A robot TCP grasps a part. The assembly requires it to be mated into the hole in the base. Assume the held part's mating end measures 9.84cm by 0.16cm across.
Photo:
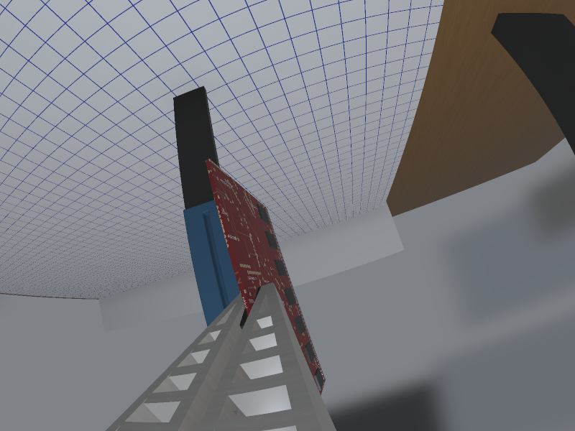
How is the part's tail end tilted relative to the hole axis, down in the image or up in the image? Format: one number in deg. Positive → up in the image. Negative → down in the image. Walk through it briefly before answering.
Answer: Leading end at (293, 294)
50 mm back along its center line: (264, 300)
If it were straight, that would be at (282, 293)
The difference has a component of 7.1 px down in the image
At about 2.87 px/mm, that's 7.1 / 2.87 = 2.5 mm
Its tail end leans asin(2.5 / 50) = 3° that way, so its leading end points up in the image
Answer: -3
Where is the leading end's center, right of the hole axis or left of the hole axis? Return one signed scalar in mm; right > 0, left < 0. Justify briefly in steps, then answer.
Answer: Leading end at (293, 294), hole at (223, 295)
Gap along the axis ≈ 2.7 mm
Pushed straight in, it lands at (294, 294)
Its miss has a component of 71.1 px right
Scale that way ≈ 1.83 px/mm
Offset = 71.1 / 1.83 = 38.9 mm
Answer: 38.9
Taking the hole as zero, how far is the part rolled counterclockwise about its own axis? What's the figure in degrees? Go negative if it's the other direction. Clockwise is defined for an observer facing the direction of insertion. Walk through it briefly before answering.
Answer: Across its leading end, its midline runs from (266, 212) to (322, 375)
Matched to the hole, that would run from (270, 211) to (319, 376)
So it's rolled about 2° counterclockwise
Answer: 2
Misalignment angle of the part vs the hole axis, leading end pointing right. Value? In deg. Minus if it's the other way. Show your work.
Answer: Leading end at (293, 294)
50 mm back along its center line: (264, 300)
If it were straight, that would be at (282, 293)
The difference has a component of 18.4 px left
At about 2.88 px/mm, that's 18.4 / 2.88 = 6.4 mm
Its tail end leans asin(6.4 / 50) = 7° that way, so its leading end points right
Answer: 7
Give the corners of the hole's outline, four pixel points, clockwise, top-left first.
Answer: (202, 213), (208, 211), (251, 380), (244, 381)
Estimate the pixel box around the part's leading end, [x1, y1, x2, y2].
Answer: [265, 212, 324, 376]
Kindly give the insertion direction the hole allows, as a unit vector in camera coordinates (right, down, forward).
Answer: [0.08, 0.27, 0.96]
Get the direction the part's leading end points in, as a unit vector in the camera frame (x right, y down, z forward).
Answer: [0.21, 0.21, 0.95]
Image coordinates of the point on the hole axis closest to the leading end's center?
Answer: (221, 295)
